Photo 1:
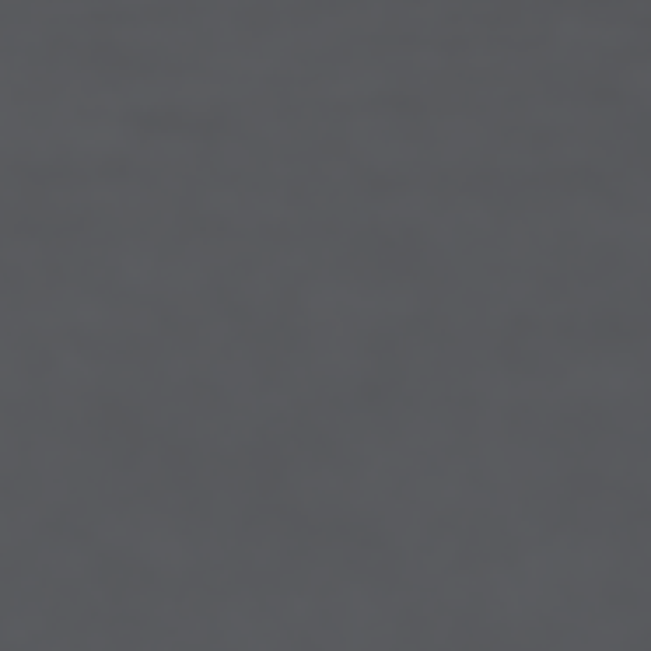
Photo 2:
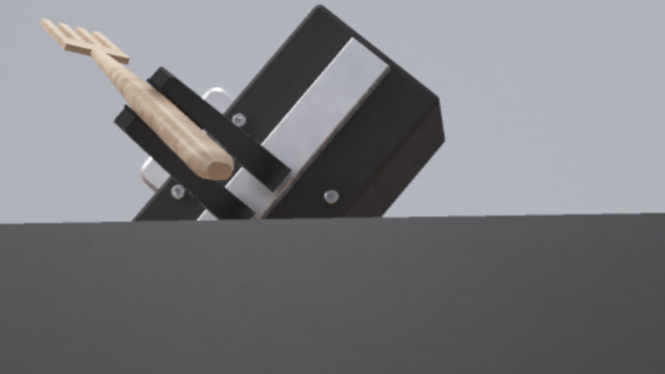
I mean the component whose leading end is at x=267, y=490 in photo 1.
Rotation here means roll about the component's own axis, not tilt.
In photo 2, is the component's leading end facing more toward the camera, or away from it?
Toward

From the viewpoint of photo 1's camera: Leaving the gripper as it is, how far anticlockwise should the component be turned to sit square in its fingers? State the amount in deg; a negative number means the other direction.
28

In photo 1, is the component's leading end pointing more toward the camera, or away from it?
Away
